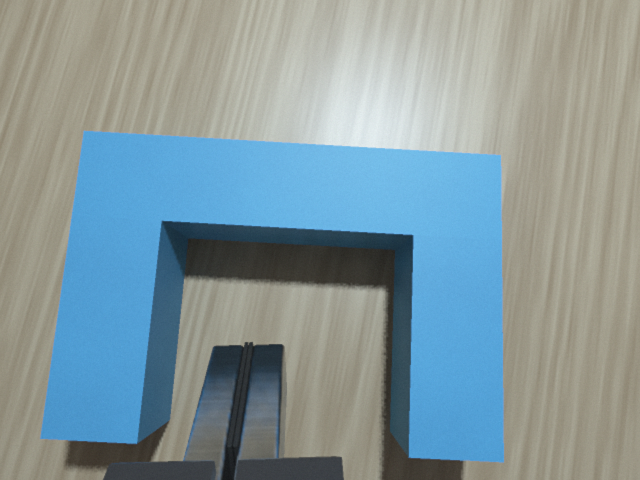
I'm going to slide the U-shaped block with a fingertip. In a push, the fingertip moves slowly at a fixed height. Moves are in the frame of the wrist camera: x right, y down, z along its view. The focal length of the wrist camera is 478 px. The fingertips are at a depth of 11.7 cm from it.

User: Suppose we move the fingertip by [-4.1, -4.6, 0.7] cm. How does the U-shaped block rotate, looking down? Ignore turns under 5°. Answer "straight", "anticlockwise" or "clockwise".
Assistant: clockwise
